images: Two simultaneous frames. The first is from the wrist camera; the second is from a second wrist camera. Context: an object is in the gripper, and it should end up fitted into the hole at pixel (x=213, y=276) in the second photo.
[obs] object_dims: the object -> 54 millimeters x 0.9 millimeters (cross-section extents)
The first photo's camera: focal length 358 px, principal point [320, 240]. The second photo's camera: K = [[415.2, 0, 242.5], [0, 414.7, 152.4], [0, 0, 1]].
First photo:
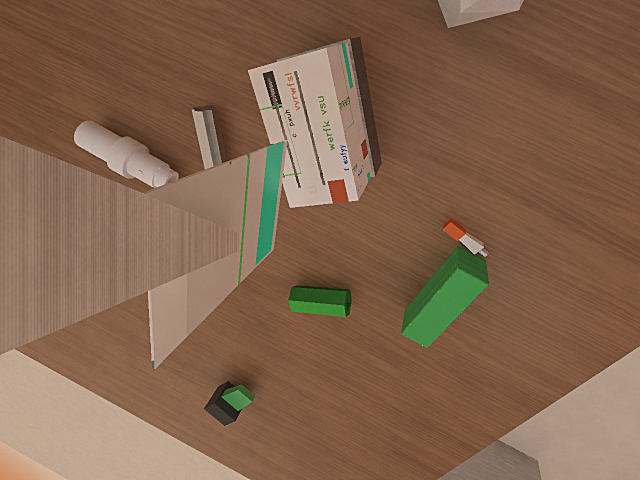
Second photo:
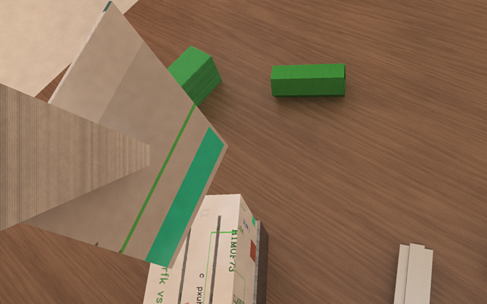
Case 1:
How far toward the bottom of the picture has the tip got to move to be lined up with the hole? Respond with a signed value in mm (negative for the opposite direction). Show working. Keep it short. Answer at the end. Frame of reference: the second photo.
Tip at [200, 204], hole at [213, 276]
Gap along the axis ≈ 24.2 mm
Pushed straight in, it lands at [217, 225]
Its miss has a component of 50.0 px toward the top of the picture
Scale that way ≈ 2.24 px/mm
Offset = 50.0 / 2.24 = 22.3 mm
Answer: 22.3
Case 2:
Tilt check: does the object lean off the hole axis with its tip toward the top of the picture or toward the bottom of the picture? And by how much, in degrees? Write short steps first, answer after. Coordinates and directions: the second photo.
Tip at [200, 204]
50 mm back along its center line: [136, 158]
If it were straight, that would be at [146, 138]
The difference has a component of 18.0 px toward the bottom of the picture
At about 2.88 px/mm, that's 18.0 / 2.88 = 6.2 mm
Its back end leans asin(6.2 / 50) = 7° that way, so its tip points toward the top of the picture
Answer: 7° up
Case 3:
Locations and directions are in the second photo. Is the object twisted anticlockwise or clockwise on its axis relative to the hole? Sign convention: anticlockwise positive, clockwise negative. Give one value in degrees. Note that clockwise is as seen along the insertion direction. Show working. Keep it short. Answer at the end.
Across its tip, its midline runs from [172, 265] to [226, 148]
Matched to the hole, that would run from [195, 270] to [205, 146]
So it's rolled about 22° clockwise
Answer: -22
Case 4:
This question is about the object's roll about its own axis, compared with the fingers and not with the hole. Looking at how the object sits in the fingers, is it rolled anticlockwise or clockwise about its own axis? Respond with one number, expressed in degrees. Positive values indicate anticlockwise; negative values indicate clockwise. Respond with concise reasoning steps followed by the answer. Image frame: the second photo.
Across its tip, its midline runs from [172, 265] to [226, 148]
Square in the fingers, that would run from [189, 270] to [209, 146]
So it's rolled about 17° clockwise
Answer: -17
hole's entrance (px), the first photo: [285, 136]
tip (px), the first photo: [279, 198]
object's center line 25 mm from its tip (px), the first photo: [255, 215]
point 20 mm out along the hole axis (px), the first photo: [268, 148]
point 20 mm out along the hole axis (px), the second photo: [197, 262]
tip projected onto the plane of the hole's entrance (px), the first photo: [297, 179]
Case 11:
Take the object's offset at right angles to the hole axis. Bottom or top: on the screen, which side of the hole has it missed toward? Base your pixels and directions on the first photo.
bottom
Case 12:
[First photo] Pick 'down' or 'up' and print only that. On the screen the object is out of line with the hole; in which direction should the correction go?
up
